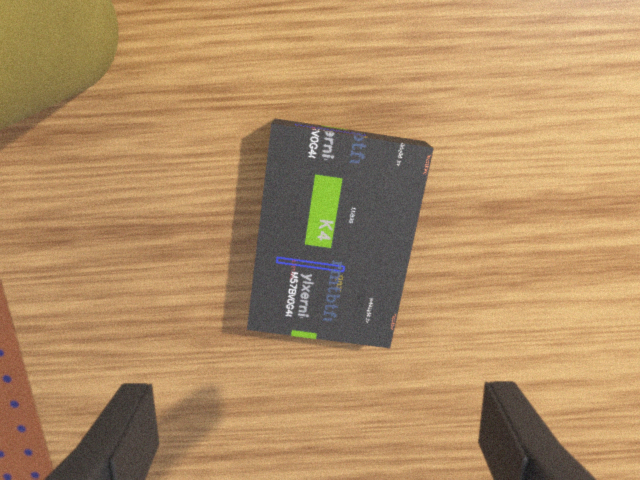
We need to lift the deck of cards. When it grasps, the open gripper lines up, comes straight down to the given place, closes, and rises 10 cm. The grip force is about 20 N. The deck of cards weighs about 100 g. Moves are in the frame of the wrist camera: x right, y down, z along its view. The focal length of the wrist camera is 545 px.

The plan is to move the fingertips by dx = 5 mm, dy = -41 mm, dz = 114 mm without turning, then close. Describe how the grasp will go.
It's held firmly, and lifts cleanly.

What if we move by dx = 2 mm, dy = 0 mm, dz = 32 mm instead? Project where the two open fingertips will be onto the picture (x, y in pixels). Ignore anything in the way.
[192, 383] and [458, 381]

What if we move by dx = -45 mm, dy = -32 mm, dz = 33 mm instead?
[49, 285] and [314, 284]
